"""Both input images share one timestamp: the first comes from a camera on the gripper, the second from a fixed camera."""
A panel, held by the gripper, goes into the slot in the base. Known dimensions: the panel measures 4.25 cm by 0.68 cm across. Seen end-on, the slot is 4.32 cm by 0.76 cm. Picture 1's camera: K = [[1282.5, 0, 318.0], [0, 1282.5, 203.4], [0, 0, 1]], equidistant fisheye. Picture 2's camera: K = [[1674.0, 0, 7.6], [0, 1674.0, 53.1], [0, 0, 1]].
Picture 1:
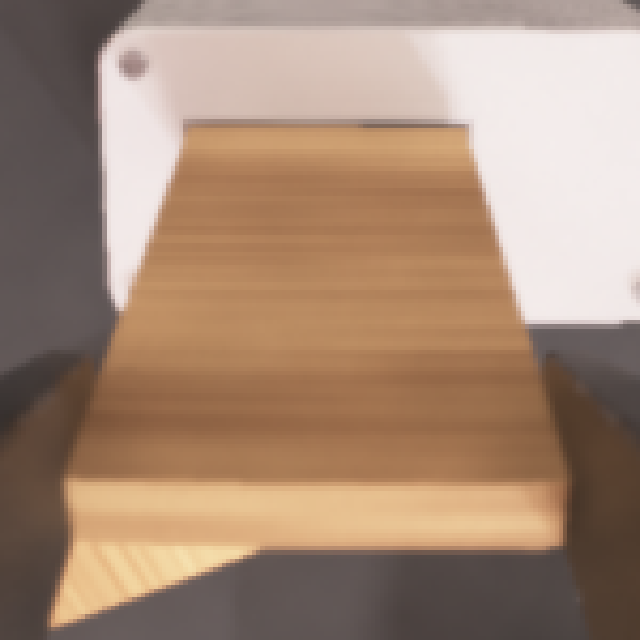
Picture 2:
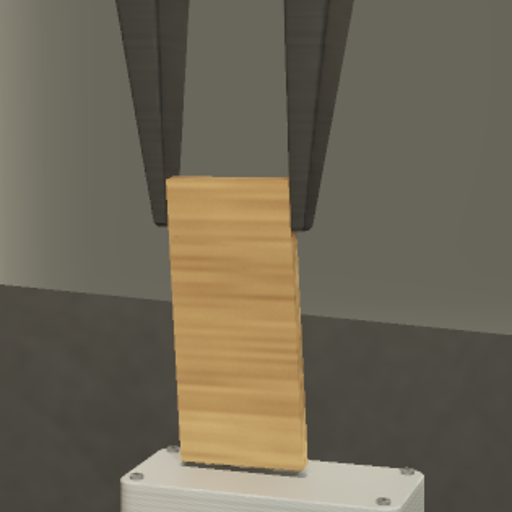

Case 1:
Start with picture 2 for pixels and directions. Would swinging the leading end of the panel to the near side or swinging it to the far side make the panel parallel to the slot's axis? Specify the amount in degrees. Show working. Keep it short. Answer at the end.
If it were straight, the panel would be seen about 75° from end-on
It's seen about 72° from end-on
Its back end leans 75 - 72 = 3° to the near side, so its leading end points to the far side
Answer: 3 deg to the near side

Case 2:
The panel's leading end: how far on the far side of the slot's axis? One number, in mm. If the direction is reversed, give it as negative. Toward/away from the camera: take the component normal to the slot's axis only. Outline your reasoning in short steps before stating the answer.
Picture 2: leading end at (243, 463), slot at (243, 468)
Picture 1: leading end at (327, 147), slot at (327, 146)
Let g be the gap along the axis, d the offset away from picture 2's camera, and s the offset to the right in picture 2
s ≈ 0.0 mm
In picture 2 it looks 1.8 mm out along the axis: 0.97 g + 0.26 d = 1.8
In picture 1 it looks 0.1 mm out along the axis: 0.25 g - 0.93 d - 0.26 s = 0.1
Solving: g = 1.8 mm, d = 0.4 mm
Answer: 0.4

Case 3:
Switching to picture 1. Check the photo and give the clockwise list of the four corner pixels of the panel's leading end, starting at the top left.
(188, 126), (465, 127), (464, 169), (190, 168)

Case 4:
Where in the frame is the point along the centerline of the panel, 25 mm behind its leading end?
(325, 206)

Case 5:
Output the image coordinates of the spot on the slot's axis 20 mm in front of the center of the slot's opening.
(328, 183)

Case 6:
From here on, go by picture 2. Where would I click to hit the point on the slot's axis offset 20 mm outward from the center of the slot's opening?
(243, 409)

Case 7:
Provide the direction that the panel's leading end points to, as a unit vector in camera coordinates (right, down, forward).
[0.06, 1.00, 0.07]

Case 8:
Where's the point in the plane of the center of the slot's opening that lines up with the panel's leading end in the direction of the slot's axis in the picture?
(243, 468)

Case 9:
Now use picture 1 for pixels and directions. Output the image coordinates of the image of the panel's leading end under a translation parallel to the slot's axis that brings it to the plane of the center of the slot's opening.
(327, 144)

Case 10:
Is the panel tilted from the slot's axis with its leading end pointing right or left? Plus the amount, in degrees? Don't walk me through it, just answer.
1 deg right
